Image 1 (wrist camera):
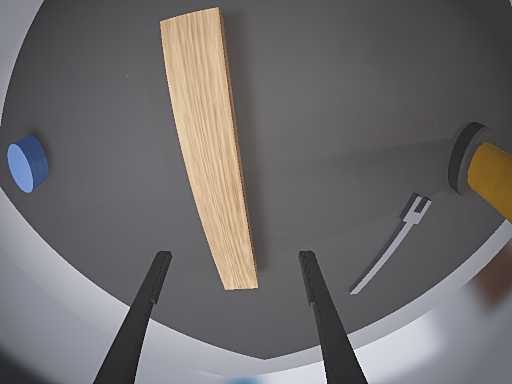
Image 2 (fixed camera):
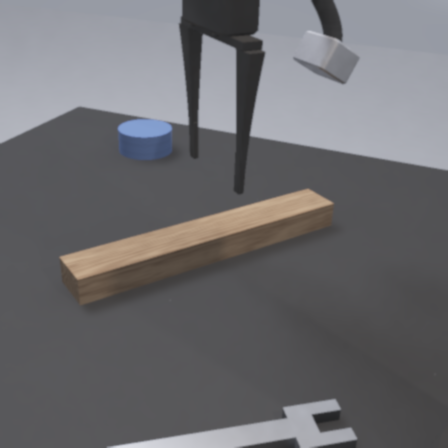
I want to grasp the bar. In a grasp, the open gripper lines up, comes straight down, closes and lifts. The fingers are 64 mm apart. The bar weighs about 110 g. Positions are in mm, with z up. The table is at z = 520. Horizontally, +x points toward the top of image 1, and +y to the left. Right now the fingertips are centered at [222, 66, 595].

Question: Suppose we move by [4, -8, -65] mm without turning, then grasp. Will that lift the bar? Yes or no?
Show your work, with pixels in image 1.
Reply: Open fingertips: [207, 185] and [293, 183]
Their height above the table: 10 mm
Way in: a finger hits the bar at [203, 195].
Answer: No
